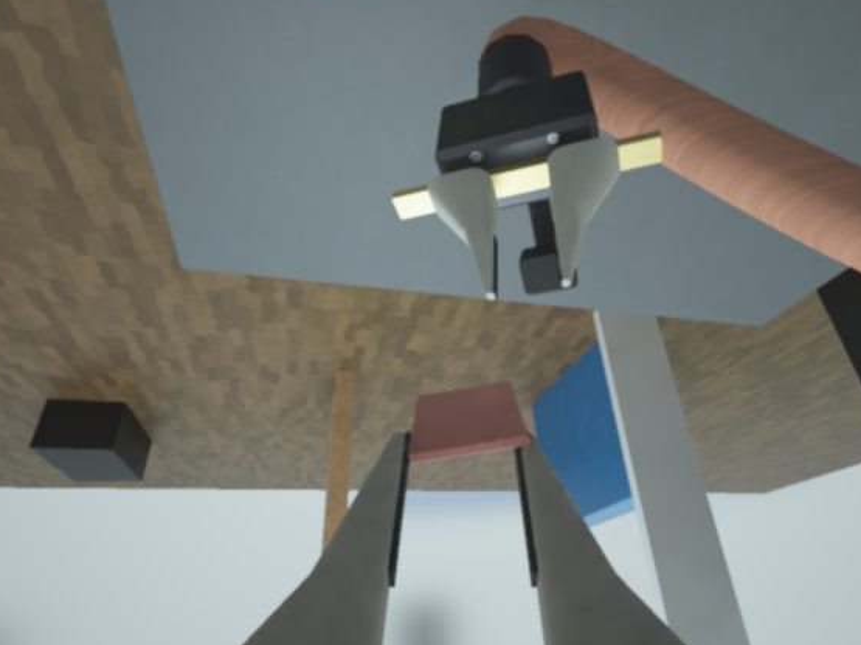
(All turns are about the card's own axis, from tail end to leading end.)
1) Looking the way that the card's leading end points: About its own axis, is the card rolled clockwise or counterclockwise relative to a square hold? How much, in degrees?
counterclockwise, 9 degrees
